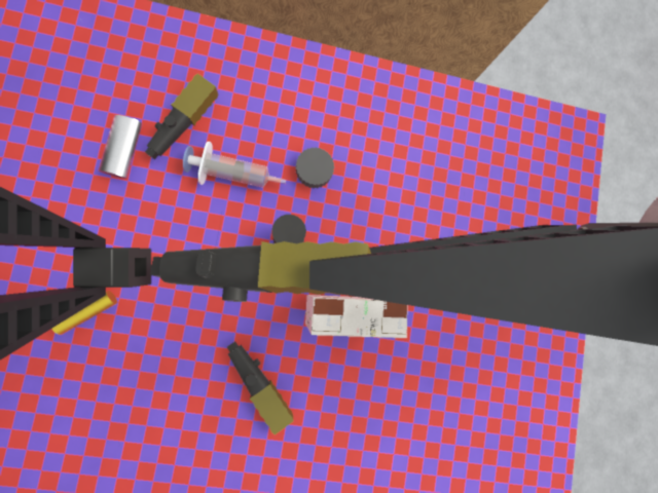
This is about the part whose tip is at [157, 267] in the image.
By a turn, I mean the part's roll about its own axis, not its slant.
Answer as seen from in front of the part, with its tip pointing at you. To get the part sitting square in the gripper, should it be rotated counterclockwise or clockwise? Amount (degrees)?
17.1° clockwise
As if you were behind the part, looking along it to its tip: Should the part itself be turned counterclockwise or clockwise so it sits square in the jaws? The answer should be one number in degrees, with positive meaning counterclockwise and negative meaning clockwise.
+17.1
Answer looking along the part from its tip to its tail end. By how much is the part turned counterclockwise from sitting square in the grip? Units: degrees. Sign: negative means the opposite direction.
+17.1
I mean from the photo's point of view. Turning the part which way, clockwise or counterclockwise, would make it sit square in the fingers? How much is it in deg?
17.1° counterclockwise
